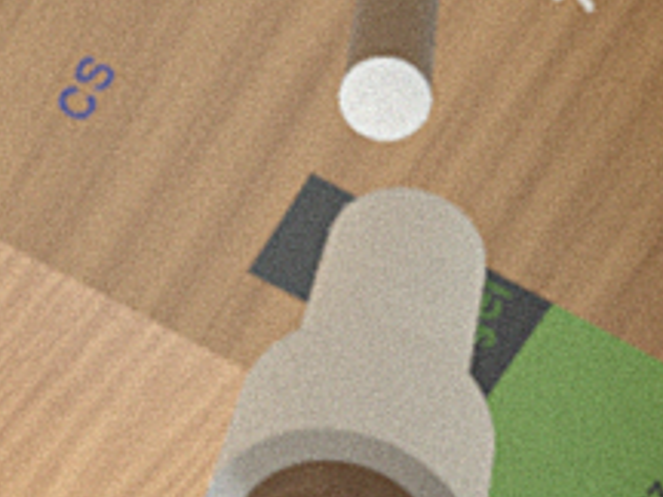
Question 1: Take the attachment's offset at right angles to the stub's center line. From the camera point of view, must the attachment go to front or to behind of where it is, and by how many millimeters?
To behind, 1.0 mm

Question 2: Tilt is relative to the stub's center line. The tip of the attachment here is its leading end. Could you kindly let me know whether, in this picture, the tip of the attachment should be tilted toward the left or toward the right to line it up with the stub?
The tip should be tilted toward the left.

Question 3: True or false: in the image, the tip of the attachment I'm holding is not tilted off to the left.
True

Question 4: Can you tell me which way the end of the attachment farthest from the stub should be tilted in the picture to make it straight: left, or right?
Right

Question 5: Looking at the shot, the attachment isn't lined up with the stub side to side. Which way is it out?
Right

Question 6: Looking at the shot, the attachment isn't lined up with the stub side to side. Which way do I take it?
Left

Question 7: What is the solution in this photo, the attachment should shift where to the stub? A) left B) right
A
